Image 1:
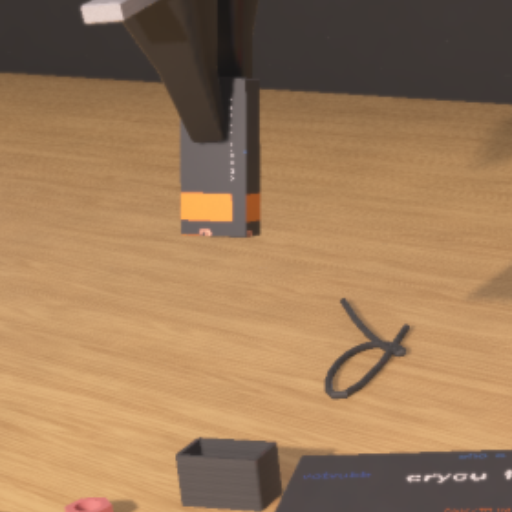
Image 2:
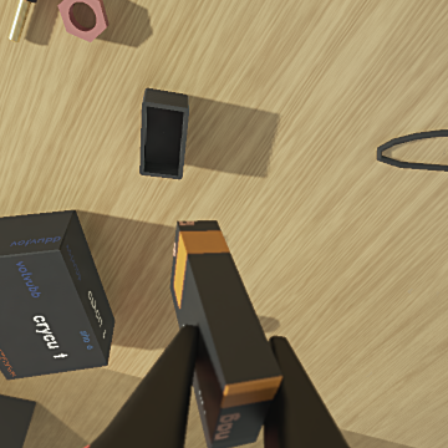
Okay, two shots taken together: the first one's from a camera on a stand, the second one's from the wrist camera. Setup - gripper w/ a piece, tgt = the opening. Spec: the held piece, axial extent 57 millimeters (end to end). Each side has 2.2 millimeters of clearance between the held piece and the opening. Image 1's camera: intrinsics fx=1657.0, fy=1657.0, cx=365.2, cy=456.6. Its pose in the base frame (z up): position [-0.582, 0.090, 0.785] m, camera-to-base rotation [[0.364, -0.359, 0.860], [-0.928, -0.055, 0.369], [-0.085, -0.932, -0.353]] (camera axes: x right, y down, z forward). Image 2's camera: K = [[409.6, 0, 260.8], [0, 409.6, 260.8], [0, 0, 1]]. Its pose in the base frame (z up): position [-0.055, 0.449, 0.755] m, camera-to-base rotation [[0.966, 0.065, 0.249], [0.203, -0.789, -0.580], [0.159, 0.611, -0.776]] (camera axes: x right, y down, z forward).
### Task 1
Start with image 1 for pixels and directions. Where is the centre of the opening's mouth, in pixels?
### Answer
(226, 448)
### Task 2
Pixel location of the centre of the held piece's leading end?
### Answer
(220, 235)
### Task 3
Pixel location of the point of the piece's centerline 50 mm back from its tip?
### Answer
(219, 97)
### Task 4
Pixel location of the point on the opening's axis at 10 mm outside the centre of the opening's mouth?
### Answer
(223, 424)
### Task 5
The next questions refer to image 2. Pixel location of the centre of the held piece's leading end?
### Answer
(192, 254)
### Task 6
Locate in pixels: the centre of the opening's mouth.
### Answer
(163, 143)
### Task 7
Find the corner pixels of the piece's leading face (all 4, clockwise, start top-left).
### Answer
(176, 219), (216, 219), (205, 284), (169, 286)
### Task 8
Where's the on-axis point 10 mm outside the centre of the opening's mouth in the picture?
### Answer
(162, 151)
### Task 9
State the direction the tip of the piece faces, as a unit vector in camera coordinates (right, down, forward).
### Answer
[-0.32, -0.64, 0.70]
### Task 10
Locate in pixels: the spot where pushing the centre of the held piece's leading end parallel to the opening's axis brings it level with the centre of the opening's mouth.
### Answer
(187, 151)
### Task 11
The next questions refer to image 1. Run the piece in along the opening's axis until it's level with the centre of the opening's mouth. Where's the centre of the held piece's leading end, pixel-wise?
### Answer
(244, 439)
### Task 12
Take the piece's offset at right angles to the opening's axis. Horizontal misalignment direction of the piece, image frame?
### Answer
right
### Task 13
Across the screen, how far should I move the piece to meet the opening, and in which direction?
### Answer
7.6 mm to the left
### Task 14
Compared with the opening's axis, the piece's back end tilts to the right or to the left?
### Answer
right
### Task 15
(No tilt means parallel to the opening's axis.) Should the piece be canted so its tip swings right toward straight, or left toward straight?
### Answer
Right
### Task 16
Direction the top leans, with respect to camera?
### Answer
Away from the camera.
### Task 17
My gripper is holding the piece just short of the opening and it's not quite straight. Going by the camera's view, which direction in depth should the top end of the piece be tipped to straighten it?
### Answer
Toward the camera
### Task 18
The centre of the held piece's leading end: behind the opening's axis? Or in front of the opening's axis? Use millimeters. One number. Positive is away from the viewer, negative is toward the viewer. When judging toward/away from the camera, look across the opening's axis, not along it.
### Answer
8.5
